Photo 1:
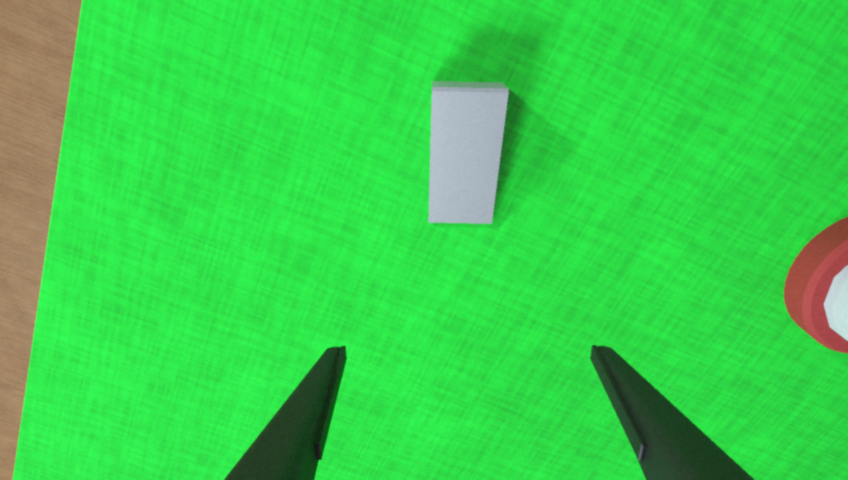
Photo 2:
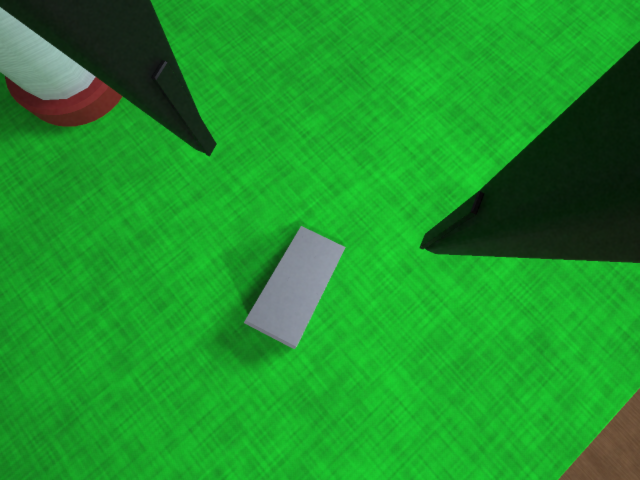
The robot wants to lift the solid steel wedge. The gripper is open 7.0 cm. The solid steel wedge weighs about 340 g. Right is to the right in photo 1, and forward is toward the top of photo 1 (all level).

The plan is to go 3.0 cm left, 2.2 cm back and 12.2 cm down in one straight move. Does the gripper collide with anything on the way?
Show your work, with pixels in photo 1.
Path of the gripper's tip: (468, 351) to (394, 246)
Height above the table: 16.1 cm to 3.9 cm
Nothing is in the way.
Answer: No
